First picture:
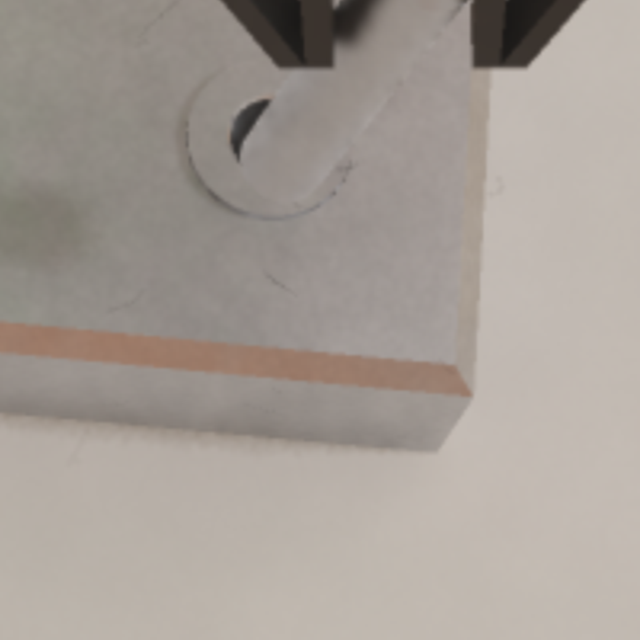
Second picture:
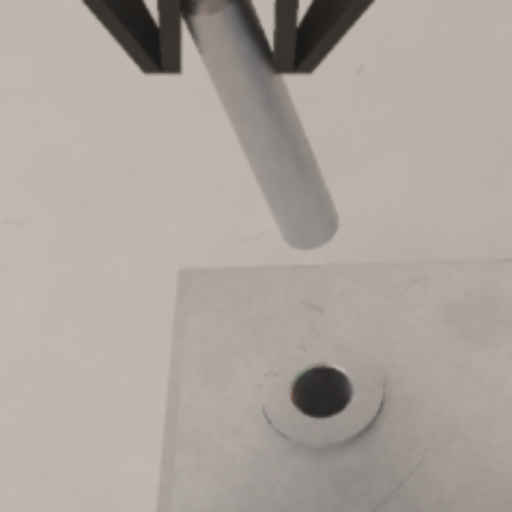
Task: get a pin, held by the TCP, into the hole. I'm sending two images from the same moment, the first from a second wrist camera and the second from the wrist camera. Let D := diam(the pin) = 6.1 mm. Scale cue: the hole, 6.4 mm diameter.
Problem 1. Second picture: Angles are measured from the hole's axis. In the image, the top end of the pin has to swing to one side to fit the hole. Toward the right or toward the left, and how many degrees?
Toward the right, 9°

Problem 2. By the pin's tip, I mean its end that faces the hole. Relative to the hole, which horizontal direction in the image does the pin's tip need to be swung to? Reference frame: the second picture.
Left

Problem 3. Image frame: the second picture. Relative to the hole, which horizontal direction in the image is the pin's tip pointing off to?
Right

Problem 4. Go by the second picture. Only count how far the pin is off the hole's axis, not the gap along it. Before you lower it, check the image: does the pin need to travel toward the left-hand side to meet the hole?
Yes

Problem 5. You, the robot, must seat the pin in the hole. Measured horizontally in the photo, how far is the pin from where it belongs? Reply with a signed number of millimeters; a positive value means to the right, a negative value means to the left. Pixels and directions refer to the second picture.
+1.7 mm

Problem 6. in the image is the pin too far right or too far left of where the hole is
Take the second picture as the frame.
too far right

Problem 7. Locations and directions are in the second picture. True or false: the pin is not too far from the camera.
False

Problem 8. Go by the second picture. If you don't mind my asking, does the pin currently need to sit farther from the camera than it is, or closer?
closer

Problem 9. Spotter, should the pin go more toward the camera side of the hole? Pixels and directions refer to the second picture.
Yes
